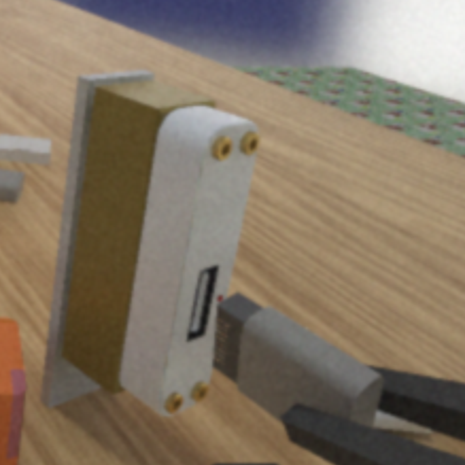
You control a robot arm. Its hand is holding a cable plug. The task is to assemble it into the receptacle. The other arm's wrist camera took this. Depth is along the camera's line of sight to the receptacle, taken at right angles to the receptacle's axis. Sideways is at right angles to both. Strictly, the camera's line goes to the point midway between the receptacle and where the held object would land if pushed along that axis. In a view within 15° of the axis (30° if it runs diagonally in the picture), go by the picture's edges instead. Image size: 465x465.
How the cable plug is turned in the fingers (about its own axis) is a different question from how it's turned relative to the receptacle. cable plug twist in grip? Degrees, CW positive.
+6°
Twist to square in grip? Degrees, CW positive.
-6°
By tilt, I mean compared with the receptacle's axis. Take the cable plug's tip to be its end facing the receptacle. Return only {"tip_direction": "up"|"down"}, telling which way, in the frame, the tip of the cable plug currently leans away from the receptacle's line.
{"tip_direction": "up"}
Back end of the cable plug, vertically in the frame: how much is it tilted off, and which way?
4°, down
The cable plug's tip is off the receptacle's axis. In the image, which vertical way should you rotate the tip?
Down
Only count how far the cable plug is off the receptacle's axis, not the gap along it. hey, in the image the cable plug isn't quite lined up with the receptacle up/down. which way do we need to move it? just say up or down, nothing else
up
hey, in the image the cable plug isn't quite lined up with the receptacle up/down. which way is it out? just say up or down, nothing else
down
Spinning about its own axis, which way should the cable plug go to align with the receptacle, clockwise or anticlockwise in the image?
It should go clockwise.
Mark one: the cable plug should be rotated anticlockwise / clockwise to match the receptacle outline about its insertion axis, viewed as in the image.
clockwise
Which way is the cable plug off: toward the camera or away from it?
Toward the camera, 5.2 mm.
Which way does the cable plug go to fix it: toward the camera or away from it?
Away from the camera, 5.2 mm.
